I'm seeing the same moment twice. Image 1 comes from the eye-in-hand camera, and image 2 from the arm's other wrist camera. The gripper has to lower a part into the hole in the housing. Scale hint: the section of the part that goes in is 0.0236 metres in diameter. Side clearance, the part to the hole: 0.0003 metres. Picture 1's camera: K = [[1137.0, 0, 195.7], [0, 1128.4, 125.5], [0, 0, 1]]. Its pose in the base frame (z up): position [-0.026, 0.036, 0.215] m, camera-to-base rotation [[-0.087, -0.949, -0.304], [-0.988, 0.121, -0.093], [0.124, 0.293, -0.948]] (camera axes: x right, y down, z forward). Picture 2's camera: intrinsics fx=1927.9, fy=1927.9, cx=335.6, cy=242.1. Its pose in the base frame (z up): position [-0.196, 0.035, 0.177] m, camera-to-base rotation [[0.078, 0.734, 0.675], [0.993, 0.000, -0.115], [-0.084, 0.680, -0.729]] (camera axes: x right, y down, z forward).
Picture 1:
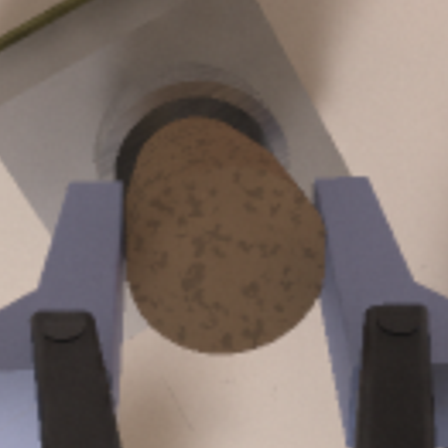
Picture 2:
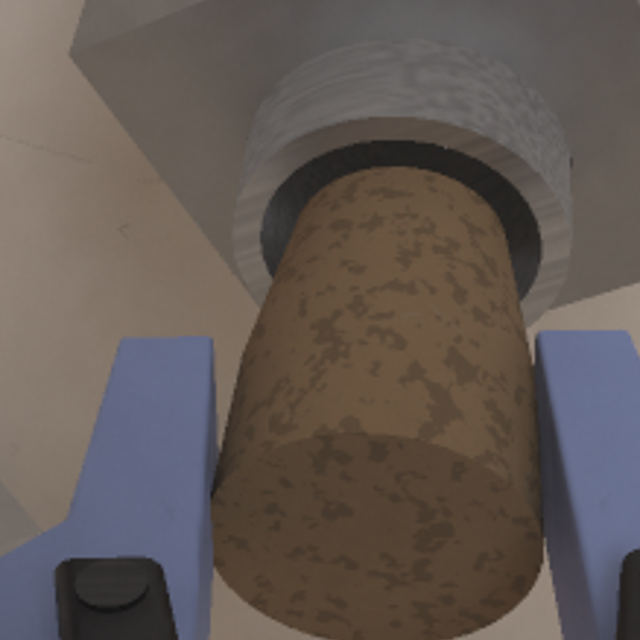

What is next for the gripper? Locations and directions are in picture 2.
It's lined up and straight, so slide it straight in.

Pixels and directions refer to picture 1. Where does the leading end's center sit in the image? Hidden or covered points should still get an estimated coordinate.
[195, 175]

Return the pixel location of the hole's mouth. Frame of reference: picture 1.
[195, 174]

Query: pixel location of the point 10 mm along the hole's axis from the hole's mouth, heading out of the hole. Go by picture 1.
[204, 197]

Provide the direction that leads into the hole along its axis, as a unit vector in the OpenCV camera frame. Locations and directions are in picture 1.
[-0.12, -0.29, 0.95]

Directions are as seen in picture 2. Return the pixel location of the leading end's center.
[400, 247]

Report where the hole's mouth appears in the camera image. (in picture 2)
[400, 247]

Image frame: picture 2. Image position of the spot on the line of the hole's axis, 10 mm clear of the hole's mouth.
[393, 331]

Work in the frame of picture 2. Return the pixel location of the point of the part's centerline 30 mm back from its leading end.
[375, 523]

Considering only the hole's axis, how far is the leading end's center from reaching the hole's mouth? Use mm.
0.2 mm

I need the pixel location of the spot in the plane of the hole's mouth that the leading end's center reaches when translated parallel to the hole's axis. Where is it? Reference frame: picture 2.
[400, 246]

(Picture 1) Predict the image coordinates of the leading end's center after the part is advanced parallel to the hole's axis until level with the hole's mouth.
[195, 175]
